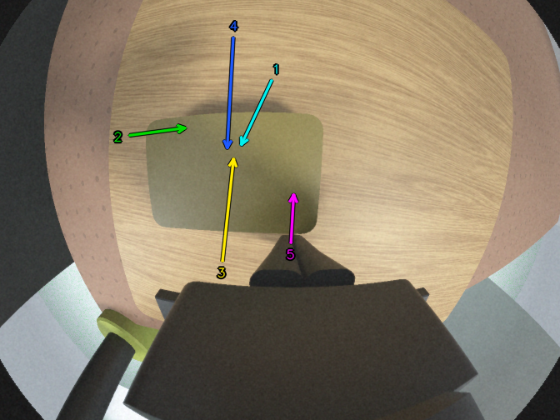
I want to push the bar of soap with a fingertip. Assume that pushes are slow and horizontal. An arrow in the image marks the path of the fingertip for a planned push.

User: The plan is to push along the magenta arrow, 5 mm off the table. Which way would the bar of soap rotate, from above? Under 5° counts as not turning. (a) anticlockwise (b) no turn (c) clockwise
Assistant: a
